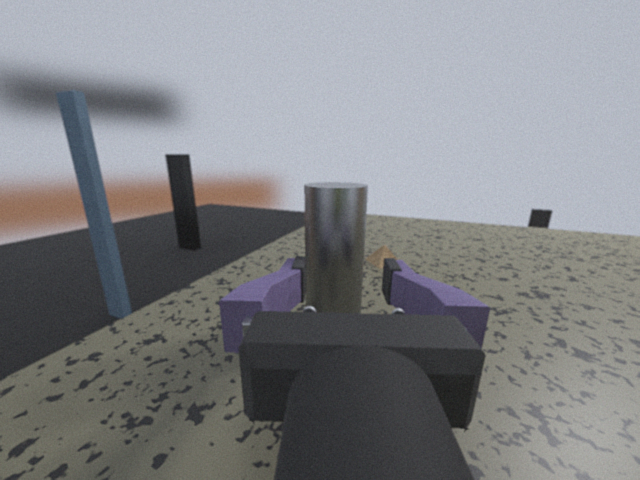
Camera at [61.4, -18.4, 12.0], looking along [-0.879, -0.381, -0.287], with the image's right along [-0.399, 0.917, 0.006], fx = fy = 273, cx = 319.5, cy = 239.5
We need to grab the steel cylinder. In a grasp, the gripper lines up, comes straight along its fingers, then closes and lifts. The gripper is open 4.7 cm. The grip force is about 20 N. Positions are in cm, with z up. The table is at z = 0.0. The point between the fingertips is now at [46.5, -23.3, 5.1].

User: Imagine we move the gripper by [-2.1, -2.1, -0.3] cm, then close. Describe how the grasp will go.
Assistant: A finger hits the steel cylinder on the way in.

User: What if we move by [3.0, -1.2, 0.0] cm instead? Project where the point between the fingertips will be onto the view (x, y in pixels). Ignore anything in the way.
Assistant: [304, 290]

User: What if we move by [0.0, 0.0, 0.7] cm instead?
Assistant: [344, 262]

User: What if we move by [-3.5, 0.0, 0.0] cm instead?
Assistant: [359, 256]

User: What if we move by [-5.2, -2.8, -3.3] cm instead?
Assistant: [331, 281]
